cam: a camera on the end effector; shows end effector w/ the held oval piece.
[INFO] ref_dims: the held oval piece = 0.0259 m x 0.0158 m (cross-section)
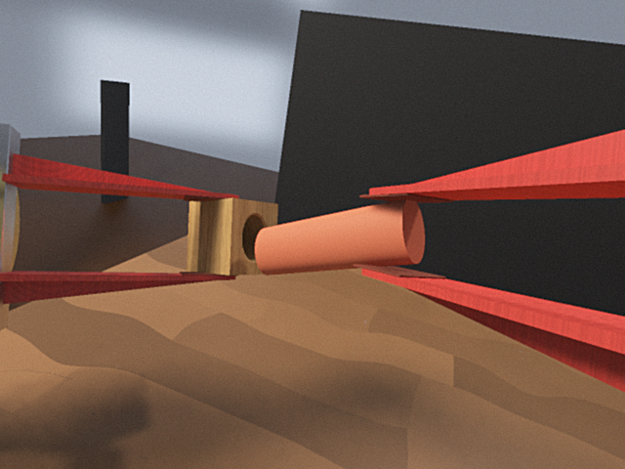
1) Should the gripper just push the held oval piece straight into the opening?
Not yet. Swing the held oval piece's tail end 6 degrees down in the image, pivoting on its tip. Move the held oval piece 0.76 cm up in the image. Then slide it straight in.

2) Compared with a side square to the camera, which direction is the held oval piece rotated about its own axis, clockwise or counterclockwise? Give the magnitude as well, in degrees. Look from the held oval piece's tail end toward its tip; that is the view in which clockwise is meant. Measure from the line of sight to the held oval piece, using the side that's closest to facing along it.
clockwise, 8 degrees

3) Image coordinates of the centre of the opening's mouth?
(255, 237)

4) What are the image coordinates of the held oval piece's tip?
(266, 251)

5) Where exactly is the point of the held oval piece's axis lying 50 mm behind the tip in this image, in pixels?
(334, 241)

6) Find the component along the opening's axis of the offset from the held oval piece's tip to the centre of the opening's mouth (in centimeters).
1.06 cm

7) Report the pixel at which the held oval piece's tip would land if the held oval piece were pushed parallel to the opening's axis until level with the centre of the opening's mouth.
(255, 251)

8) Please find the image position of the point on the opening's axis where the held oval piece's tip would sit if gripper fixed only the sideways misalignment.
(266, 237)
